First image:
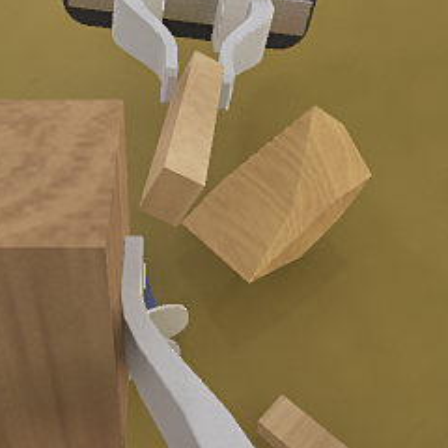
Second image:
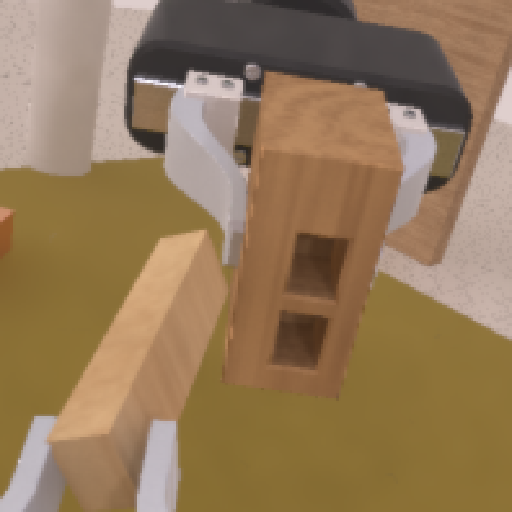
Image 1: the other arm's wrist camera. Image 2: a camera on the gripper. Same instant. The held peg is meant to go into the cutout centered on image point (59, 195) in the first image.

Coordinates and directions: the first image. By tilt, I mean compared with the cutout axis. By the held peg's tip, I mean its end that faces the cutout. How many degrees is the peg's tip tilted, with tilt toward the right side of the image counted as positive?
-8°
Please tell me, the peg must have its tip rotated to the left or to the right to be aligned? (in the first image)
To the right.
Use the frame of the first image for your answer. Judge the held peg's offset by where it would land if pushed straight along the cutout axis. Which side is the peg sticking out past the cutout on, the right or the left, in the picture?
right
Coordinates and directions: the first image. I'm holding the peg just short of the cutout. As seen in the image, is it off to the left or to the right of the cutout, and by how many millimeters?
To the right, 27.0 mm
